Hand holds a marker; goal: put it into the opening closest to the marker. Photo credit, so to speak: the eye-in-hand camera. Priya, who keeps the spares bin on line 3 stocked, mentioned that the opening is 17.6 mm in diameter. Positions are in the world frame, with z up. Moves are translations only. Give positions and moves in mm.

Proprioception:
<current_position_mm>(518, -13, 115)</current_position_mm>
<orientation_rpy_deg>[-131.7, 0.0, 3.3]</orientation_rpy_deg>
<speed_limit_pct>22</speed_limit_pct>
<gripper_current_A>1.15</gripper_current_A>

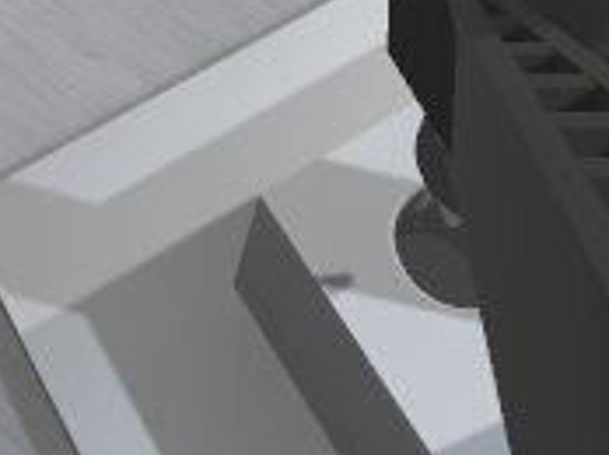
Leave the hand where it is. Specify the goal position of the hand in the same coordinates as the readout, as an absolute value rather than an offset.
(518, -13, 115)
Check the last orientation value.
[-131.7, 0.0, 3.3]
